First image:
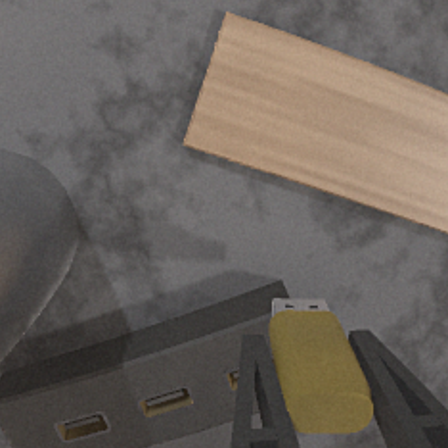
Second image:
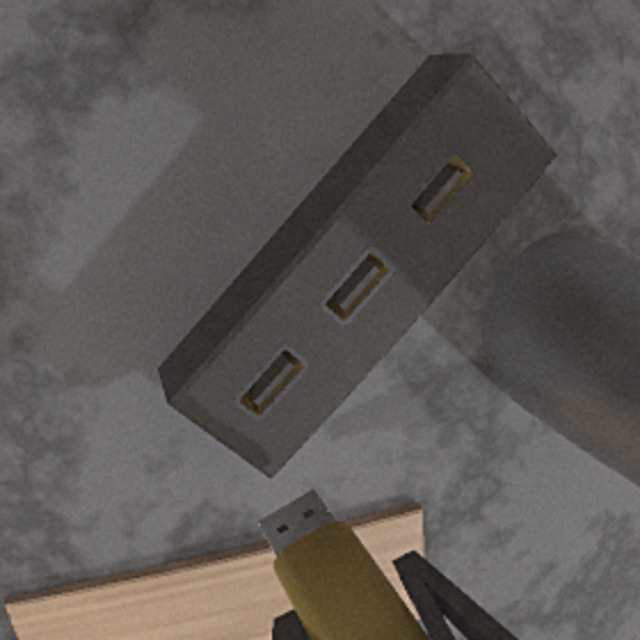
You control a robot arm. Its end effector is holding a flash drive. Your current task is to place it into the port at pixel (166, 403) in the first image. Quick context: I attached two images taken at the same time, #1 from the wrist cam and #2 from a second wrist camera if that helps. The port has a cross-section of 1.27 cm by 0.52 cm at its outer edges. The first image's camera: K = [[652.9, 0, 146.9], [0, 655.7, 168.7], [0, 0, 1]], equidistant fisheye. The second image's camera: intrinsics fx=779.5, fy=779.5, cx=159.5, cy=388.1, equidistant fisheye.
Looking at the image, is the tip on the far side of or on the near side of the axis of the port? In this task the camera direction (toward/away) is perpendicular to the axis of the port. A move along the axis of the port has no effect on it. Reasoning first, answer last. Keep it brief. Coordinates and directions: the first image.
The first image: tip at (298, 307), port at (166, 403)
The second image: tip at (289, 512), port at (357, 286)
Let g be the gap along the axis, d the offset away from the first image's camera, and s the offset to the right in the first image
s ≈ 34.5 mm
In the first image it looks -21.8 mm out along the axis: 0.52 g + 0.84 d - 0.17 s = -21.8
In the second image it looks 16.1 mm out along the axis: 0.43 g - 0.87 d - 0.23 s = 16.1
Solving: g = 7.8 mm, d = -23.8 mm
Answer: near side
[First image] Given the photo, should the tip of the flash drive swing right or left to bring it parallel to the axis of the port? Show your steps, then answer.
Tip at (298, 307)
30 mm back along its center line: (315, 362)
If it were straight, that would be at (325, 370)
The difference has a component of 9.4 px left
At about 5.37 px/mm, that's 9.4 / 5.37 = 1.8 mm
Its tail end leans asin(1.8 / 30) = 3° that way, so its tip points right
Answer: left
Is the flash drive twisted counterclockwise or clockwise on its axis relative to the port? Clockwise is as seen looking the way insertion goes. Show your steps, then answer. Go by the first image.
Across its tip, its midline runs from (271, 307) to (324, 308)
Matched to the port, that would run from (273, 316) to (323, 298)
So it's rolled about 22° clockwise
Answer: clockwise
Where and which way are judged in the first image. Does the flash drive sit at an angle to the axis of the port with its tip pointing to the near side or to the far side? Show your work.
If it were straight, the flash drive would be seen about 25° from end-on
It's seen about 21° from end-on
Its tail end leans 25 - 21 = 4° to the near side, so its tip points to the far side
Answer: far side
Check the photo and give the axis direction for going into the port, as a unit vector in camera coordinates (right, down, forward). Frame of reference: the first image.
[0.04, -0.19, 0.98]
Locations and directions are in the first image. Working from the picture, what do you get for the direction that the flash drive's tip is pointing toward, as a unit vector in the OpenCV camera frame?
[0.11, -0.13, 0.98]
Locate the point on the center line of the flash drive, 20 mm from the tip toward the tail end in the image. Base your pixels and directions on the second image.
(329, 577)
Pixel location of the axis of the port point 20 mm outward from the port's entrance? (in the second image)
(401, 321)
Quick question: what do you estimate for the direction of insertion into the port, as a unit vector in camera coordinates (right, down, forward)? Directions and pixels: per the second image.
[-0.10, -0.38, 0.92]
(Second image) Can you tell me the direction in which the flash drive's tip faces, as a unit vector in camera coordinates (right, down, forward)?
[-0.19, -0.40, 0.90]
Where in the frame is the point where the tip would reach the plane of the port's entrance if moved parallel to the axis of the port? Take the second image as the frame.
(280, 492)
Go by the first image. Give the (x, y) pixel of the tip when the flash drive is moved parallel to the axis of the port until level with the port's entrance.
(292, 295)
